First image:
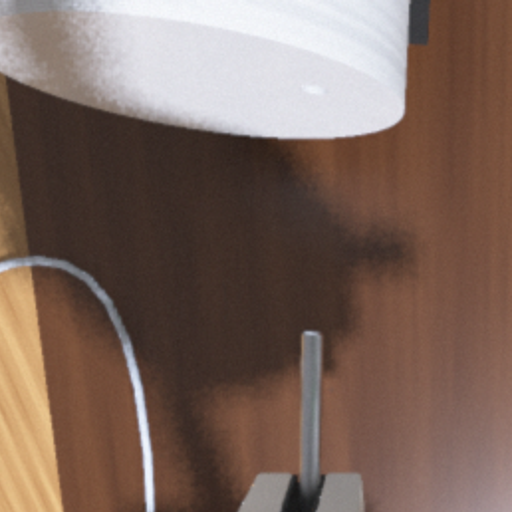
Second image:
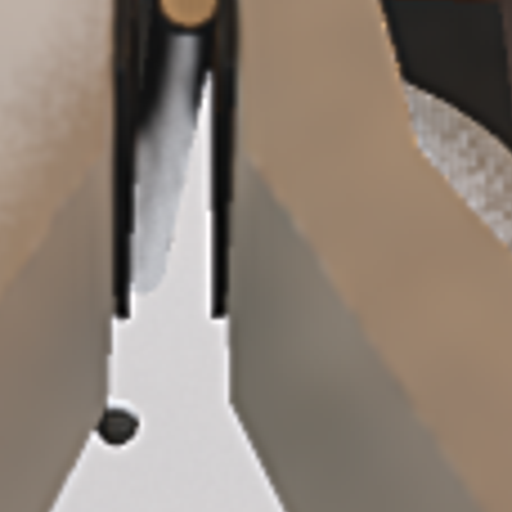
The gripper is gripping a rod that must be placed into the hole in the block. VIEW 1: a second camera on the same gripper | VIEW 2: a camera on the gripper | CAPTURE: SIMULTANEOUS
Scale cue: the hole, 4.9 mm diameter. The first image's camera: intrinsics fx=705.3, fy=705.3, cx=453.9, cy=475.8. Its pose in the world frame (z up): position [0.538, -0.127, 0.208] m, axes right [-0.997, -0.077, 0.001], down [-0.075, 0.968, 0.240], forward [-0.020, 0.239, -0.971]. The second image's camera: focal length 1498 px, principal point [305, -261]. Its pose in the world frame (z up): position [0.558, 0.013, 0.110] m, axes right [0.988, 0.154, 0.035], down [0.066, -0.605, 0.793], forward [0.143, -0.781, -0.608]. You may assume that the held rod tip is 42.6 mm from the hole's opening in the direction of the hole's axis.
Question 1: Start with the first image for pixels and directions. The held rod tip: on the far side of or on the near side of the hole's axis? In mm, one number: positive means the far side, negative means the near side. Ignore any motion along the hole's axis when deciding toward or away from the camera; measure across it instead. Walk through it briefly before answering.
The first image: tip at [312, 331], hole at [314, 90]
The second image: tip at [140, 271], hole at [117, 422]
Let g be the gap along the axis, d the offset away from the first image's camera, and s the offset to the right in the first image
s ≈ 0.5 mm
In the first image it looks 41.9 mm out along the axis: 0.97 g + 0.24 d = 41.9
In the second image it looks 12.1 mm out along the axis: 0.23 g + 0.97 d + 0.03 s = 12.1
Solving: g = 42.6 mm, d = 2.4 mm
Final answer: +2.4

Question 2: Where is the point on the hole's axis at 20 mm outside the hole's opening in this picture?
[312, 208]

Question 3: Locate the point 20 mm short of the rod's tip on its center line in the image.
[310, 431]

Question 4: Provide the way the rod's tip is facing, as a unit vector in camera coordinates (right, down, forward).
[0.07, -0.97, -0.24]

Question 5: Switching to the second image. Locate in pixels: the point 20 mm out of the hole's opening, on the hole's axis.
[126, 371]

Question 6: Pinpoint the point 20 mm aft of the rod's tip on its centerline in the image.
[155, 186]

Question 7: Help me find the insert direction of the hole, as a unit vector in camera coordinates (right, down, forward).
[-0.15, 0.61, 0.78]

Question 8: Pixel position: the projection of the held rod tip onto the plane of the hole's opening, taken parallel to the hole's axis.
[117, 398]

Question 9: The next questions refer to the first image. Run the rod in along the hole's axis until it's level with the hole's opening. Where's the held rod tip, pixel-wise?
[317, 93]
